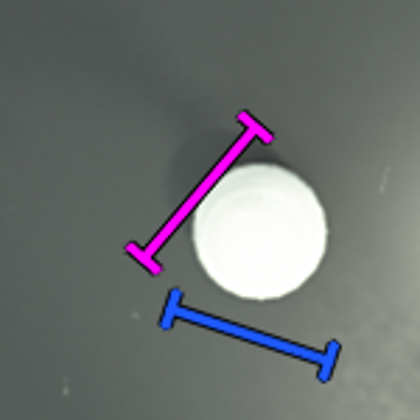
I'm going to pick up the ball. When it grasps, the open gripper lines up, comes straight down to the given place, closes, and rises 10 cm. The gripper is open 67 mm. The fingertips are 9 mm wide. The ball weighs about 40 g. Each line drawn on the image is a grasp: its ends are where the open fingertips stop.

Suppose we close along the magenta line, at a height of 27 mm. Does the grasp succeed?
No
